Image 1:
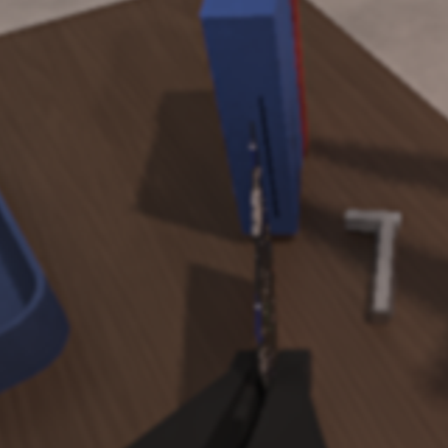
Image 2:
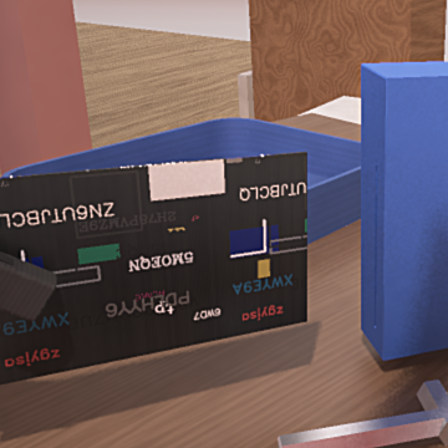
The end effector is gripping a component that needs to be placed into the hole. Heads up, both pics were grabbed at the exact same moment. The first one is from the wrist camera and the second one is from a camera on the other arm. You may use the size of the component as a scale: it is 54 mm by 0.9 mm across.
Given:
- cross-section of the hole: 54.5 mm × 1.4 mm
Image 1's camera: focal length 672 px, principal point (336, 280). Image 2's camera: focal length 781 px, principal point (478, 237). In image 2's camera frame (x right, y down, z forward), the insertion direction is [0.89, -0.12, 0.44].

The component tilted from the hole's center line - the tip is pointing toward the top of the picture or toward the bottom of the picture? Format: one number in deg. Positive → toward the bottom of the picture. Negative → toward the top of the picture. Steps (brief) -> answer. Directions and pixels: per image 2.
Tip at (307, 240)
50 mm back along its center line: (125, 266)
If it were straight, that would be at (122, 263)
The difference has a component of 4.2 px toward the bottom of the picture
At about 3.78 px/mm, that's 4.2 / 3.78 = 1.1 mm
Its rear end leans asin(1.1 / 50) = 1° that way, so its tip points toward the top of the picture
Answer: -1

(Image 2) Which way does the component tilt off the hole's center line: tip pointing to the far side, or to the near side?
far side

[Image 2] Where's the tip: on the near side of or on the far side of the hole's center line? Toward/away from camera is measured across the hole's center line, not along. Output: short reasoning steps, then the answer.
Image 2: tip at (307, 240), hole at (375, 249)
Image 1: tip at (262, 190), hole at (269, 162)
Let g be the gap along the axis, d the offset away from image 2's camera, and s the offset downward in image 2
s ≈ -5.7 mm
In image 2 it looks 19.6 mm out along the axis: 0.95 g + 0.31 d = 19.6
In image 1 it looks -1.4 mm across the axis (right is positive): -0.82 d + 0.57 s = -1.4
Solving: g = 21.4 mm, d = -2.3 mm
Answer: near side
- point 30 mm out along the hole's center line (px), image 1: (263, 222)
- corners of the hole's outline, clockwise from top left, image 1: (258, 98), (262, 98), (278, 216), (275, 216)
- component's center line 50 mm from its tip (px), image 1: (267, 307)
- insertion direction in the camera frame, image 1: [0.00, -0.76, 0.65]
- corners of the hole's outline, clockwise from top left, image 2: (375, 168), (377, 169), (375, 325), (374, 323)
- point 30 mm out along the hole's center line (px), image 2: (278, 263)
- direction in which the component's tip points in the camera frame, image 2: [0.84, -0.14, 0.53]
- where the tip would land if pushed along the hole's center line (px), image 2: (375, 231)
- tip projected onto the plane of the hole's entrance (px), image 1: (267, 148)
